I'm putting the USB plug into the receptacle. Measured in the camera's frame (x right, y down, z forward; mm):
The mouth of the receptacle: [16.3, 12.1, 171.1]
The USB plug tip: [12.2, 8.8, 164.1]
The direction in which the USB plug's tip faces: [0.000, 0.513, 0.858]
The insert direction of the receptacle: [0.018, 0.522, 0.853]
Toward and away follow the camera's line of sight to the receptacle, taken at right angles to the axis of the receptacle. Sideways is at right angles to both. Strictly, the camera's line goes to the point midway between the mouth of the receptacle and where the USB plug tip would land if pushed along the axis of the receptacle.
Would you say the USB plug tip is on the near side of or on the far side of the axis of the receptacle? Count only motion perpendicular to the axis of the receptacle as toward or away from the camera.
Near side

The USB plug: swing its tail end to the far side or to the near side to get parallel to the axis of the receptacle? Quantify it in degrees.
0.4° to the far side

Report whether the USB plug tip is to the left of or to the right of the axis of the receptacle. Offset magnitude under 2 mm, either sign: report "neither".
Left

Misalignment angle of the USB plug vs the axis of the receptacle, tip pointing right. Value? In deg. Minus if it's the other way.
-1.1
